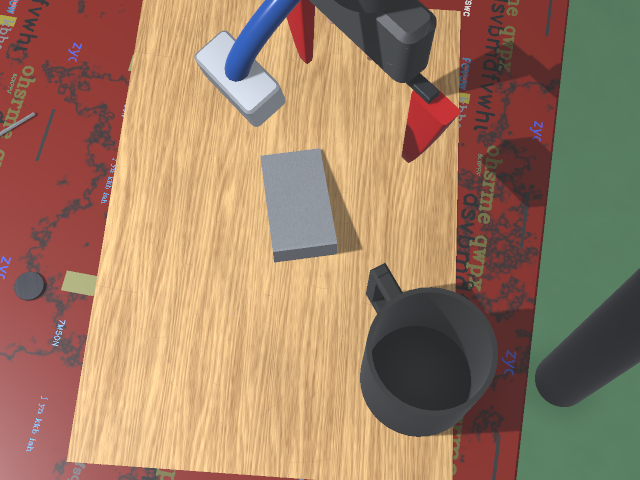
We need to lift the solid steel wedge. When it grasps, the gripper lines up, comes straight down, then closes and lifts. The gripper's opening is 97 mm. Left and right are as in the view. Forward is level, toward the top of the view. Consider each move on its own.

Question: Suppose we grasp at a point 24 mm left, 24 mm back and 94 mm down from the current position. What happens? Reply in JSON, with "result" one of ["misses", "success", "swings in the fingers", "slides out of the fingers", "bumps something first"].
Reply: {"result": "slides out of the fingers"}

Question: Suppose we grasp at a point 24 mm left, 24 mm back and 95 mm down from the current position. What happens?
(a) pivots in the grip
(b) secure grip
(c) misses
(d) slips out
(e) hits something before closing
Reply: d

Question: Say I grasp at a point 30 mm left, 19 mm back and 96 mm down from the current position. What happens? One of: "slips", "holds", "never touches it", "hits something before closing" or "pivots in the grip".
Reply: slips

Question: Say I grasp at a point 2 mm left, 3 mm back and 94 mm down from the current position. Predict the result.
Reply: The fingers miss it, and close on air.

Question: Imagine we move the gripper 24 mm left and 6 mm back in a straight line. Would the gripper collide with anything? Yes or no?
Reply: No

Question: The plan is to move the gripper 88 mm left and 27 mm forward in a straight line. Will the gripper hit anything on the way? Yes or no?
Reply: No

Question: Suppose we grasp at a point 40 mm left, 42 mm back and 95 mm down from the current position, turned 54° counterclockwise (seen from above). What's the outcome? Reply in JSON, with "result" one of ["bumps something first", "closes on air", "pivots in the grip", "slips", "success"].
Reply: {"result": "success"}

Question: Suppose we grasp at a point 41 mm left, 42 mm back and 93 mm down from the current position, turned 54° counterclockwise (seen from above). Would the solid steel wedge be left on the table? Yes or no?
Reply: No

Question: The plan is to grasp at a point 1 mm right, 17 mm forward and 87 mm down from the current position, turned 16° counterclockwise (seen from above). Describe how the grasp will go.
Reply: The fingers miss it, and close on air.

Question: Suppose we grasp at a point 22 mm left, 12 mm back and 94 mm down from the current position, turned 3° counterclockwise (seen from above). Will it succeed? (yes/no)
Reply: no

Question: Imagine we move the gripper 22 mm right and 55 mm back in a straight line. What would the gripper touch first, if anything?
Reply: Nothing
